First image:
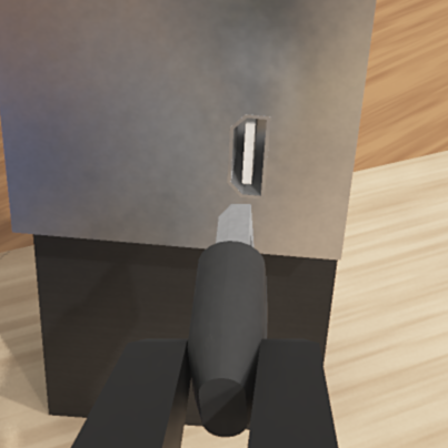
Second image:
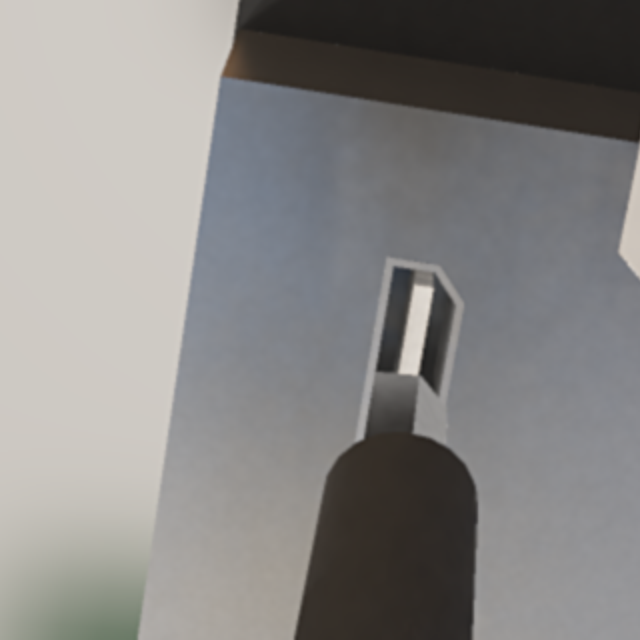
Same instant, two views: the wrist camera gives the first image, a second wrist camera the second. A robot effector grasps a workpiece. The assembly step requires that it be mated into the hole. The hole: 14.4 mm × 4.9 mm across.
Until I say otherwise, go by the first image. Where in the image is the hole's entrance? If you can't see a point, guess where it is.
[248, 157]
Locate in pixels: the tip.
[237, 243]
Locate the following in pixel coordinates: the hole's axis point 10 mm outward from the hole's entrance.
[242, 195]
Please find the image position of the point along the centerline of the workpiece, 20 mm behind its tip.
[228, 345]
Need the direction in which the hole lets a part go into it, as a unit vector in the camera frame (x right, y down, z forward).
[0.00, -0.57, 0.82]
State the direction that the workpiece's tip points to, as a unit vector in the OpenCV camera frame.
[-0.04, -0.57, 0.82]
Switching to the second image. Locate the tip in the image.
[406, 477]
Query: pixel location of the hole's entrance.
[410, 363]
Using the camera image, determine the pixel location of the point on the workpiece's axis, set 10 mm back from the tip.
[395, 570]
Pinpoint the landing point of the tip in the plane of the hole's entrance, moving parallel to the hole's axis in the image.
[412, 340]
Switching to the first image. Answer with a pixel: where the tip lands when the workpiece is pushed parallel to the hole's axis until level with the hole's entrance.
[248, 166]
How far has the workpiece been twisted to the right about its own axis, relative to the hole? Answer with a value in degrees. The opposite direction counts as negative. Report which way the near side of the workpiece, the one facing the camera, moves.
-6
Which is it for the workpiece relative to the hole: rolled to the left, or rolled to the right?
Left
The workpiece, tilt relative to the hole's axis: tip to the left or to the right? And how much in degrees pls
Left, 2 deg
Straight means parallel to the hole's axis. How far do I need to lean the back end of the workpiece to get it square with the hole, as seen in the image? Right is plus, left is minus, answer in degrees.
-2°
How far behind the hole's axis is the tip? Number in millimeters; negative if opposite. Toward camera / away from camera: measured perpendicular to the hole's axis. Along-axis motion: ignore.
1.8
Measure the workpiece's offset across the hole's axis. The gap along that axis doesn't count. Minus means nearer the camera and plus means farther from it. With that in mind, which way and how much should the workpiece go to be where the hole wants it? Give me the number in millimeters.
-1.8 mm
